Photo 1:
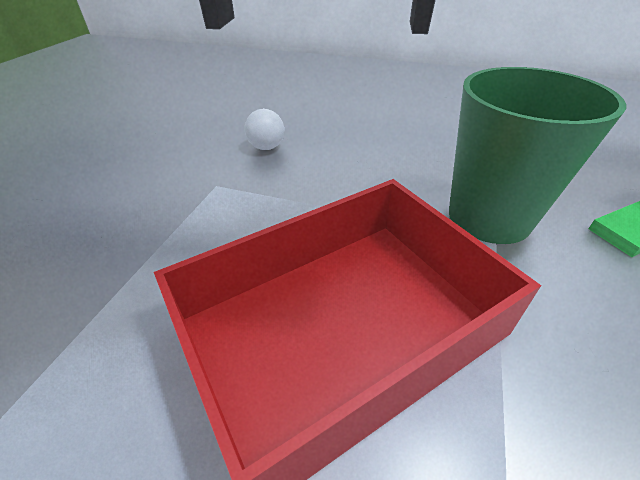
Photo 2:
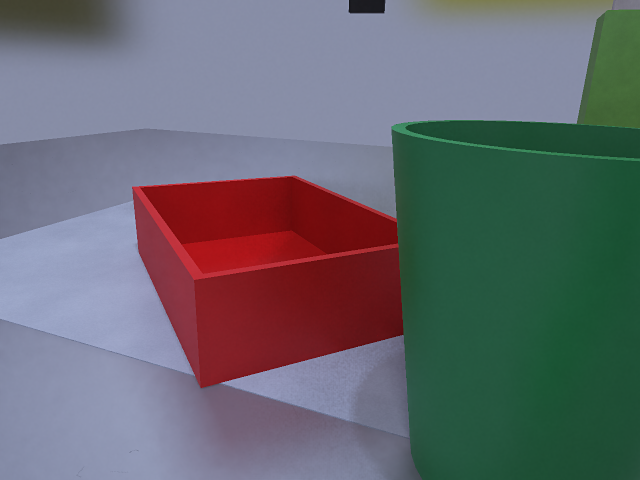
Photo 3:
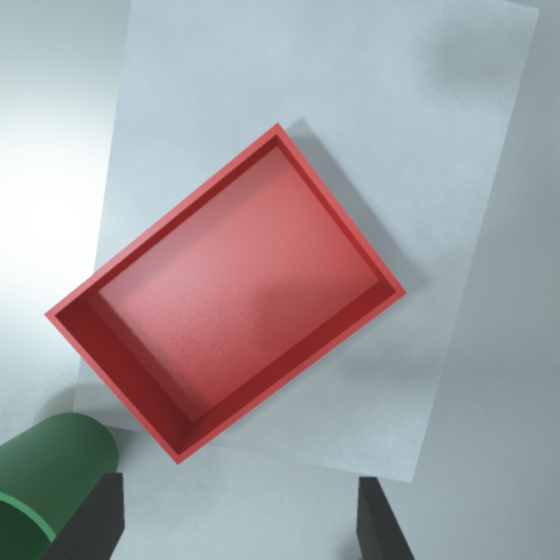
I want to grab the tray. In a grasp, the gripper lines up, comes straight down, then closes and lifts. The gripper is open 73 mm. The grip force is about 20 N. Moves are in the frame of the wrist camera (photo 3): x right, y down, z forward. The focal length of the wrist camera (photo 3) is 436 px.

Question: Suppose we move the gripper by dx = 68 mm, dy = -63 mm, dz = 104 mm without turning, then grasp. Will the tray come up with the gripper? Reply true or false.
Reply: true
